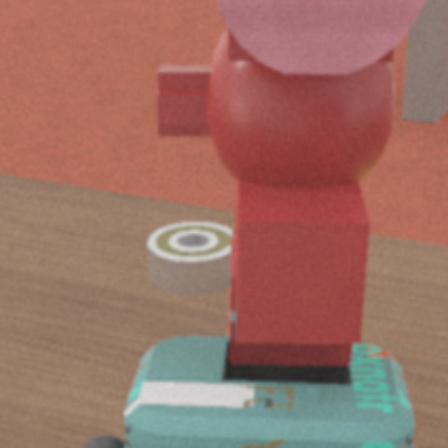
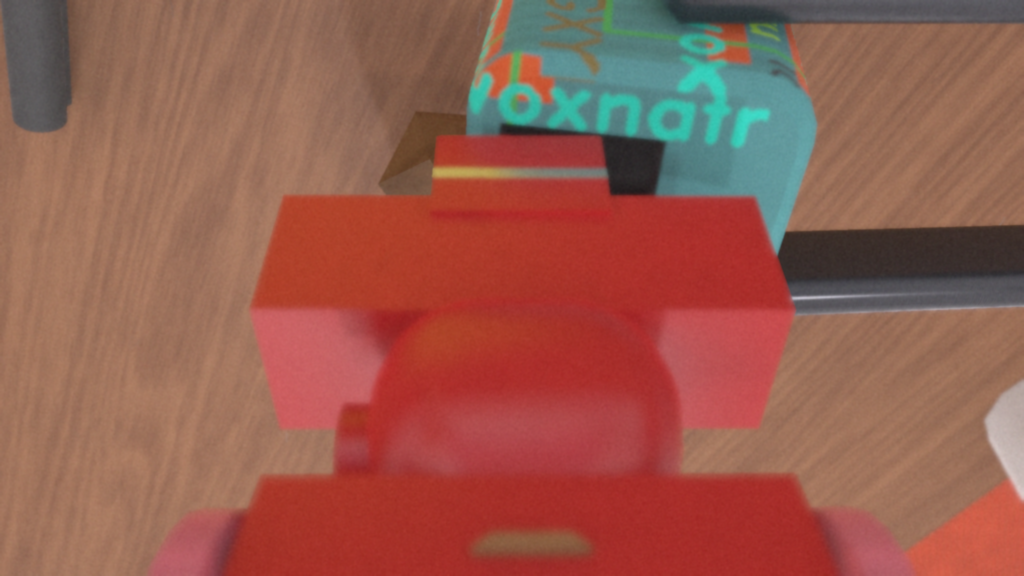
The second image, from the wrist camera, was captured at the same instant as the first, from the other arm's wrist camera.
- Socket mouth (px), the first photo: (286, 361)
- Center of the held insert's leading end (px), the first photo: (287, 340)
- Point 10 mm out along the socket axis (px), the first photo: (289, 289)
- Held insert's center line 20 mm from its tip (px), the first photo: (294, 201)
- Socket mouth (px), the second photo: (574, 198)
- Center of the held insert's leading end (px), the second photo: (517, 197)
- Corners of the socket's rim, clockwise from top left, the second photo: (499, 122), (667, 140), (641, 267), (493, 250)
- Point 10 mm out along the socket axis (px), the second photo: (568, 259)
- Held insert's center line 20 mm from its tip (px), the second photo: (520, 331)
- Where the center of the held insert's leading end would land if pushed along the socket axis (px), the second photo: (518, 191)
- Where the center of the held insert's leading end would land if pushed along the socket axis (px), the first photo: (287, 347)
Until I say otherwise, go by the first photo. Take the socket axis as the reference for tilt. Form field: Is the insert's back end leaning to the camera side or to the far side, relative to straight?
The back end leans 7° to the camera side.
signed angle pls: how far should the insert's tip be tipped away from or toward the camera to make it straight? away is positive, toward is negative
-7°
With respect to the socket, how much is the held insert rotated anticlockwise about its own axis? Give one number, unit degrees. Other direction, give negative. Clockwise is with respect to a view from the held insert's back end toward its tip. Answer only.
3
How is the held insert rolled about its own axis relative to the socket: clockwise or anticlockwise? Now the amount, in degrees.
Anticlockwise, 3°
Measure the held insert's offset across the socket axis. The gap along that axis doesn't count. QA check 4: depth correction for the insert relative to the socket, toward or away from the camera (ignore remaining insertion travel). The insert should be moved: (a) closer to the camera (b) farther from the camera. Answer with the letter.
a
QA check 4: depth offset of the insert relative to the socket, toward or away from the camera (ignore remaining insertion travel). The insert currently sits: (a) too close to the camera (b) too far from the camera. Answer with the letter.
b
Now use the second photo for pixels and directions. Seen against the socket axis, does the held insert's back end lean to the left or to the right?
Right
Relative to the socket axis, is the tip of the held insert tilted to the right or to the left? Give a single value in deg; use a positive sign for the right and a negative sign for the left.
-7
